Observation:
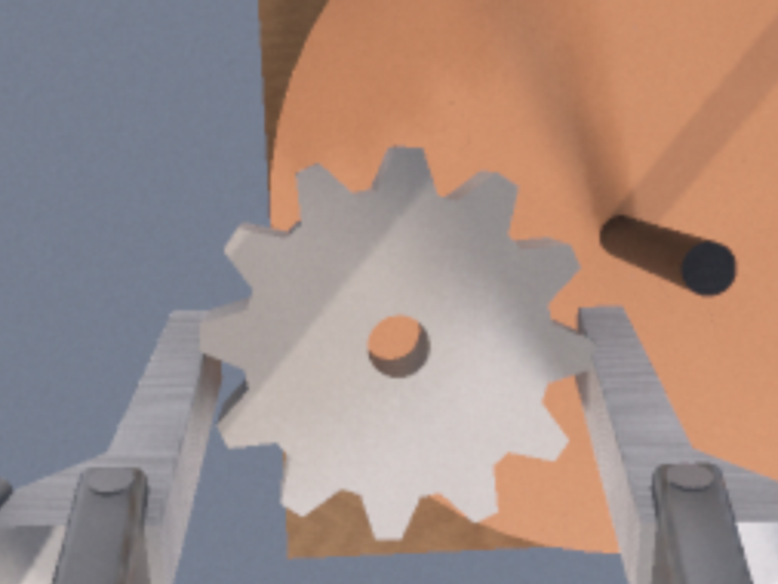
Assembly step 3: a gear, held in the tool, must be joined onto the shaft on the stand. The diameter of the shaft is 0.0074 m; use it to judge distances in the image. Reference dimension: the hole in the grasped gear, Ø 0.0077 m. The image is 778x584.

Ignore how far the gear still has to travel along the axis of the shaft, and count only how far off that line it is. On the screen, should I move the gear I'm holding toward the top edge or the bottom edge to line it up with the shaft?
top

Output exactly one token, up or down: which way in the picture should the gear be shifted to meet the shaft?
up

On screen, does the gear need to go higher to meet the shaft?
Yes

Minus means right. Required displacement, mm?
-42.5 mm

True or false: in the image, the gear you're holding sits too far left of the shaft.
True
